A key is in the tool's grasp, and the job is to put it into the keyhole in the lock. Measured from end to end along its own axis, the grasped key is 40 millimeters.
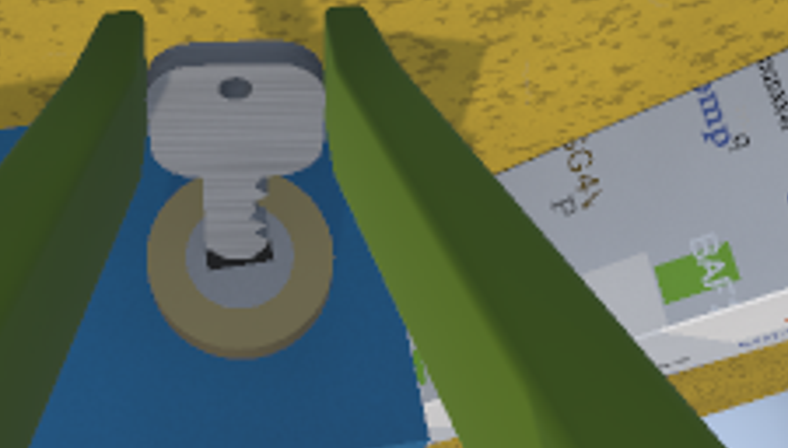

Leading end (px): [239, 251]
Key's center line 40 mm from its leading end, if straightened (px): [228, 143]
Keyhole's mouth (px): [239, 255]

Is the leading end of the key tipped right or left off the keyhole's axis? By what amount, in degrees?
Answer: Left, 2°

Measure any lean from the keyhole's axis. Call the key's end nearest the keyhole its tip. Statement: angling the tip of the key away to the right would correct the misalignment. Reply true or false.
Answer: true
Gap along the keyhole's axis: 1.6 mm
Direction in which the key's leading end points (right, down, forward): [0.03, 0.68, 0.73]

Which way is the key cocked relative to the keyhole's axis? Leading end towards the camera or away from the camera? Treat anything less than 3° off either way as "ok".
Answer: Towards

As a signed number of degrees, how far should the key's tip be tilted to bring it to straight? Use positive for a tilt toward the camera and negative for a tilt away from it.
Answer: -17°
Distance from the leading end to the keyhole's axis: 0.1 mm
